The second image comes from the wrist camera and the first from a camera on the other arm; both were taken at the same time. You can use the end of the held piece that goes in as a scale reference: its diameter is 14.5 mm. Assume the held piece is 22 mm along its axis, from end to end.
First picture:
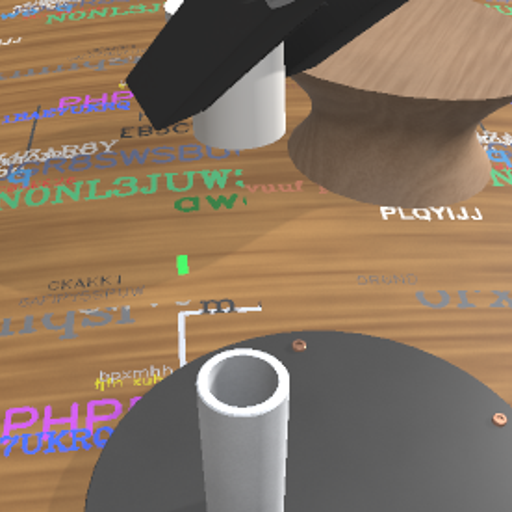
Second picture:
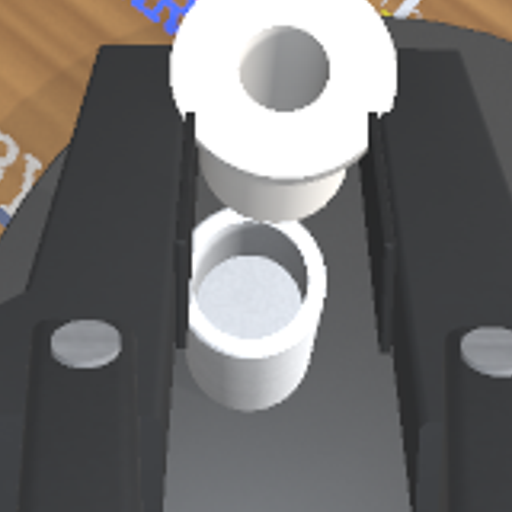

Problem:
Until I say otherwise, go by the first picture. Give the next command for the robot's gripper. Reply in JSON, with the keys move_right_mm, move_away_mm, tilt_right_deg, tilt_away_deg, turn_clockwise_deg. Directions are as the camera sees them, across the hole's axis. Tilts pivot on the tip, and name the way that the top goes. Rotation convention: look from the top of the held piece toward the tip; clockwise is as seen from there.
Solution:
{"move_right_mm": -0.4, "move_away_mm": -2.5, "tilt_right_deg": 2, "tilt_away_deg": -4, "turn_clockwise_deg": 0}
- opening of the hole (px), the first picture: x=242, y=380
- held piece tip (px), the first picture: x=239, y=129
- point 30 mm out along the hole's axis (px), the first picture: x=240, y=266
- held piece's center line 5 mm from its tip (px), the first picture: x=238, y=101
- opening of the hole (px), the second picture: x=249, y=279
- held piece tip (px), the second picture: x=273, y=150
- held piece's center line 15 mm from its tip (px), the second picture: x=280, y=96
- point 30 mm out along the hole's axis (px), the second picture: x=251, y=227
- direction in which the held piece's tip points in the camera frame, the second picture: [-0.01, 0.48, 0.88]
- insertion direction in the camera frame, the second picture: [0.01, 0.42, 0.91]
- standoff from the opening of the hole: 56.9 mm
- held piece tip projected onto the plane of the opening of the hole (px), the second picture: x=265, y=266
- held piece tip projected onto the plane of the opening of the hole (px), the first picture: x=244, y=371
